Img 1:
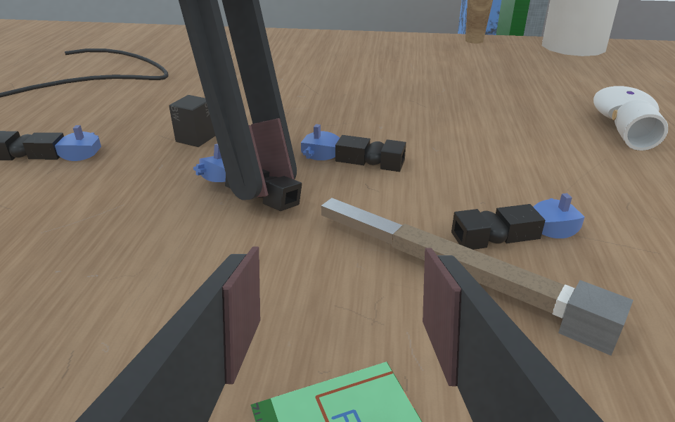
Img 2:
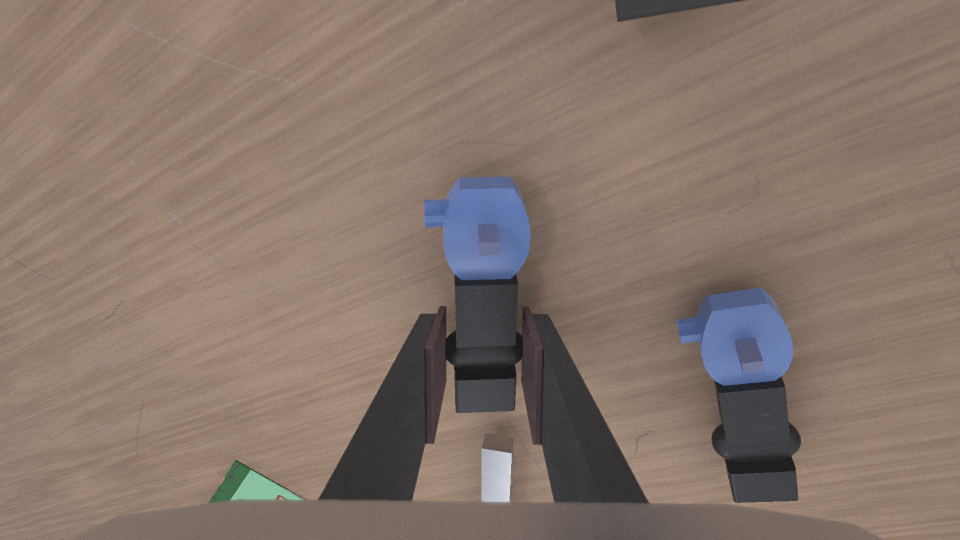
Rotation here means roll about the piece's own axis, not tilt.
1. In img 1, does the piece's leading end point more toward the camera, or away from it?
toward

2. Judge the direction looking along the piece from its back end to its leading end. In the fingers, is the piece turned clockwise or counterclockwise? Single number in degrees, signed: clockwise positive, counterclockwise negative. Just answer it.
-3.8

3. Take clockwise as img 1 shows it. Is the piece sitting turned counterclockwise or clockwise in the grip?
clockwise
